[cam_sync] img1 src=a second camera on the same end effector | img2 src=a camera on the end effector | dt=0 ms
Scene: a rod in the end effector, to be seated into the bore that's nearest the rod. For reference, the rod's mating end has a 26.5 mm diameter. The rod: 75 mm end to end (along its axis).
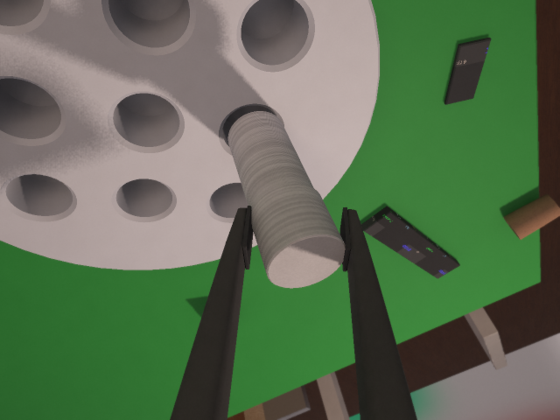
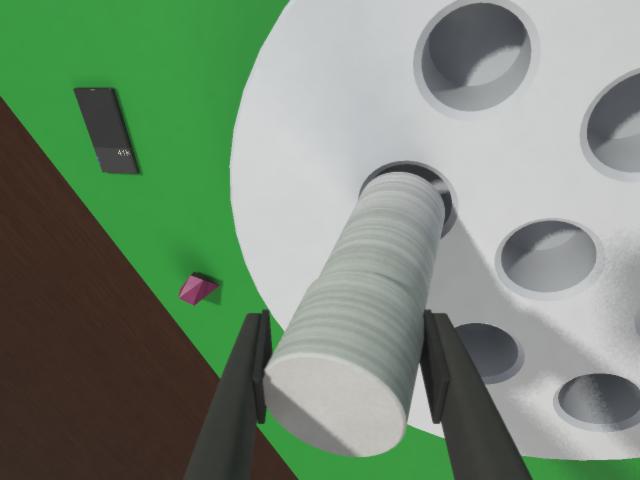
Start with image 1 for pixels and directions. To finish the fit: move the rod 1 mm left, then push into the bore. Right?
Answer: No. Tilt the rod's tail end 3 deg left, pivoting on its tip. Then make that move, and push it straight in.

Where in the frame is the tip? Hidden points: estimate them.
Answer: [256, 136]

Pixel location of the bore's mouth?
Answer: [252, 133]

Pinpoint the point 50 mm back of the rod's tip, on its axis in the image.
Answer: [286, 212]

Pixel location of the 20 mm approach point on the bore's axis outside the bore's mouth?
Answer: [260, 160]

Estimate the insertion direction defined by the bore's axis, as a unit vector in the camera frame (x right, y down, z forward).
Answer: [-0.23, -0.73, 0.64]

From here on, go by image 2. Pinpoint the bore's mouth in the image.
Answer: [406, 206]

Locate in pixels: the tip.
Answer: [400, 211]

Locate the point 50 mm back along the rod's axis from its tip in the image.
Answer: [361, 320]

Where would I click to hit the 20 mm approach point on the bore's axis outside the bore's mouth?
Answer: [398, 241]

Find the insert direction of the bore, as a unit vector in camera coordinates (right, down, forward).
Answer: [0.26, -0.54, 0.80]

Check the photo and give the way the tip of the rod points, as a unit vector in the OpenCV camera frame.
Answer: [0.31, -0.54, 0.78]

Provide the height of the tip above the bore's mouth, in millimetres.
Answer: 3 mm

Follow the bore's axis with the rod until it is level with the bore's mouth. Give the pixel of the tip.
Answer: [402, 206]

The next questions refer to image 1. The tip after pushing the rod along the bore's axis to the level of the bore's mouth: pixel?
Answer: [255, 132]

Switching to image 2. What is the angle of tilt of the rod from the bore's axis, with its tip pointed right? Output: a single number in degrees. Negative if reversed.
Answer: 3

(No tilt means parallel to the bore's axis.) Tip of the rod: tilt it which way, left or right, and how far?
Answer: 3° to the left
